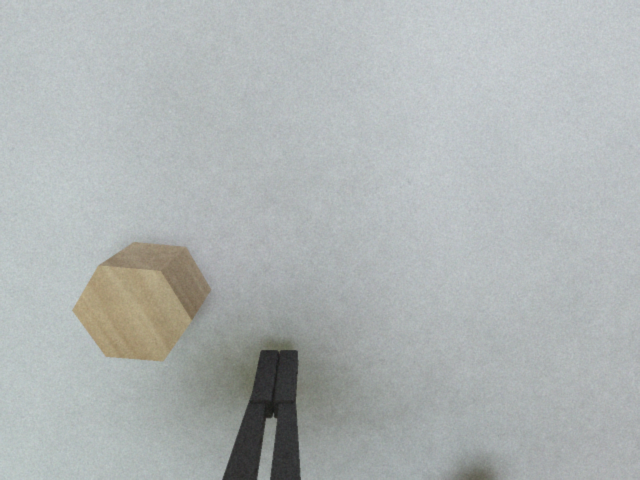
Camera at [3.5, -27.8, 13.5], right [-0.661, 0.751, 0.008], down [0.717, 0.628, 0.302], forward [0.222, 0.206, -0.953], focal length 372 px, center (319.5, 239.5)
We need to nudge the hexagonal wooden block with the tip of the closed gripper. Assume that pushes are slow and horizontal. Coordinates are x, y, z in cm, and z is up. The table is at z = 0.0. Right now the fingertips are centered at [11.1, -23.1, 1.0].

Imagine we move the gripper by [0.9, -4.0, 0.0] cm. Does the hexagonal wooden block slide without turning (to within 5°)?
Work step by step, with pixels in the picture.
The push goes from [279, 357] to [181, 312].
In the picture, it goes mostly left.
The center of mass is at [148, 299]. Projected to the push's height, it's at [151, 295].
The push's line passes through the center of mass.
Pushing left, through the center of mass, slides it with almost no turn.
Answer: Yes.

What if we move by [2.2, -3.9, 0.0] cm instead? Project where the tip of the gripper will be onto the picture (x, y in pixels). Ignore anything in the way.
[165, 338]

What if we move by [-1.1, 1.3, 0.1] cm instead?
[322, 358]
